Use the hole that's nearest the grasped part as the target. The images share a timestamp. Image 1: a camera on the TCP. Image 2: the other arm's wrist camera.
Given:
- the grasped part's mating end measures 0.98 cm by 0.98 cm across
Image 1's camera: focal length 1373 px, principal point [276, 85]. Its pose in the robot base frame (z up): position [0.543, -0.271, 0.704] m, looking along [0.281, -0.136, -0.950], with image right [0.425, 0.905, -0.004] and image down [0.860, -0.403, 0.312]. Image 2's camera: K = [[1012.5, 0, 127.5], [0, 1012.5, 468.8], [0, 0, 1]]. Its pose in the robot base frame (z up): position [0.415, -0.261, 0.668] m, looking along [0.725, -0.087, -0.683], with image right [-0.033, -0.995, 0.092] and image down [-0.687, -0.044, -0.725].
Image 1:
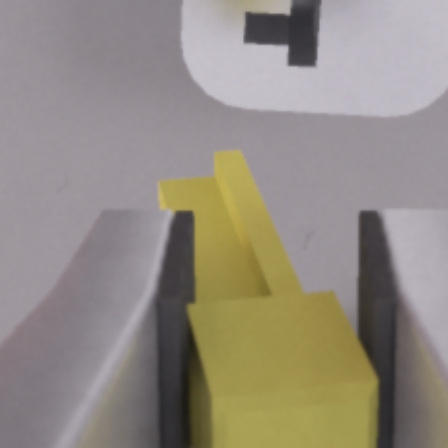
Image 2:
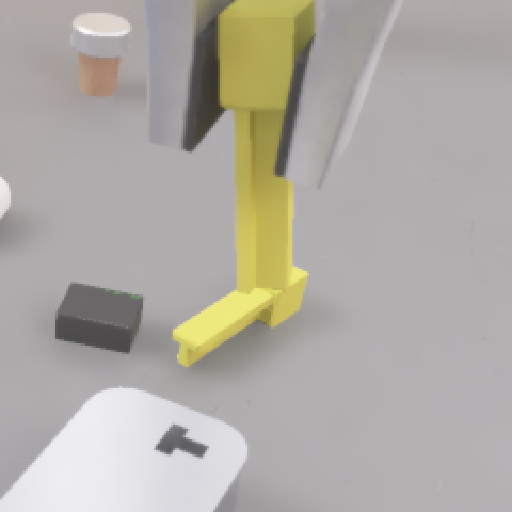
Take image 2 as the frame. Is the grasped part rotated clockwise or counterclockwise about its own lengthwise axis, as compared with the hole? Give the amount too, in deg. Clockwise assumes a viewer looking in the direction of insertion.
Counterclockwise, 3°
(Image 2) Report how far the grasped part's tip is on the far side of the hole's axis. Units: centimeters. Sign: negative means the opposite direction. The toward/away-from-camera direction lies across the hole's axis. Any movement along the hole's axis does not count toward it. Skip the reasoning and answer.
0.51
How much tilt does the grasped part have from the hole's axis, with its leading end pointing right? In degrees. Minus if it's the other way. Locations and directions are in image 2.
11
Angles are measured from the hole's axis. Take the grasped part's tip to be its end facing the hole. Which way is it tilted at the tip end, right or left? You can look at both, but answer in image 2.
right
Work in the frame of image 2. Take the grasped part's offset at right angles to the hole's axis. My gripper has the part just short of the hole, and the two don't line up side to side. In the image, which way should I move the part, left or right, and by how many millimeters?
Left, 11.2 mm
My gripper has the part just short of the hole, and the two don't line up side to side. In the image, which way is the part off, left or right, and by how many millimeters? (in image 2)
Right, 11.2 mm
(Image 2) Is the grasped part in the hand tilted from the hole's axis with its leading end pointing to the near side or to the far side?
Near side
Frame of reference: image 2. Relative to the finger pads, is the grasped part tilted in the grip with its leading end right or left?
Right
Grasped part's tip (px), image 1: [199, 188]
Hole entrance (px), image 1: [281, 29]
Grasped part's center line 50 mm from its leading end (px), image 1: [283, 427]
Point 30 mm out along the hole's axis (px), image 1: [281, 94]
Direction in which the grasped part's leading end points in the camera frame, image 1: [-0.20, -0.34, 0.92]
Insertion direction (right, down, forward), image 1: [0.00, -0.31, 0.95]
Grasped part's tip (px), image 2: [266, 286]
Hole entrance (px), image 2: [184, 444]
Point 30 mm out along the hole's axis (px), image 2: [202, 341]
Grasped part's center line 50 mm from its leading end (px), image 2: [267, 35]
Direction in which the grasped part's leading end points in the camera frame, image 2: [0.08, 0.80, 0.60]
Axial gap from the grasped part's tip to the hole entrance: 4.33 cm
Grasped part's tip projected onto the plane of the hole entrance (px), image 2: [233, 439]
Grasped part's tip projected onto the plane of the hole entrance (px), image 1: [215, 77]
